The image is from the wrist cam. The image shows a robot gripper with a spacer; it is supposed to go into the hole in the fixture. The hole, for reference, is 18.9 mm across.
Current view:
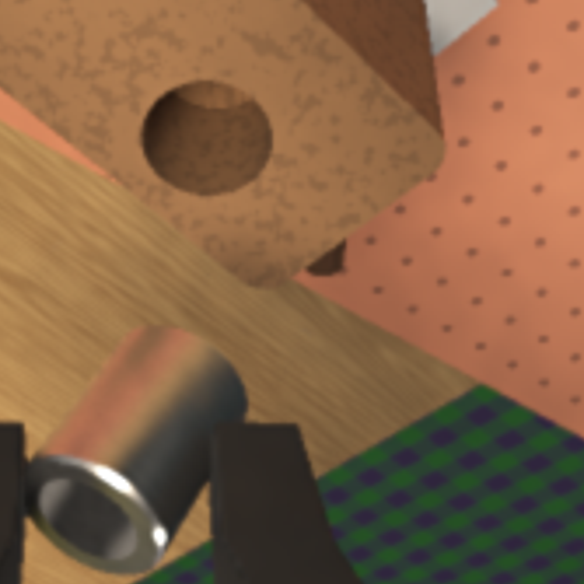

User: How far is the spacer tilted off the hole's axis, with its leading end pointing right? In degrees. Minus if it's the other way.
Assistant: 20

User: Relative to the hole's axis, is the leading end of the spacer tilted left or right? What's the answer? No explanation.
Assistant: right

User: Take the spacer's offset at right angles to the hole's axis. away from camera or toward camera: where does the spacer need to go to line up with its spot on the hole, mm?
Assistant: toward camera, 3.3 mm

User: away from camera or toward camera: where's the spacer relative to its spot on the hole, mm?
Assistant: away from camera, 3.3 mm

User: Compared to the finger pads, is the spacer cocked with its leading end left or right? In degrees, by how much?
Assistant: right, 27°
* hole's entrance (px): [206, 140]
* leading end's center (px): [179, 385]
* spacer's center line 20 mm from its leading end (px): [99, 502]
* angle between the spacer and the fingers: 27°
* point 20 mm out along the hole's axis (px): [196, 225]
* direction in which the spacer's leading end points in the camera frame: [0.44, -0.64, 0.63]
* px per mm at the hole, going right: 7.0
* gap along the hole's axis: 46.8 mm
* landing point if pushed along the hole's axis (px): [205, 160]
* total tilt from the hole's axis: 20°
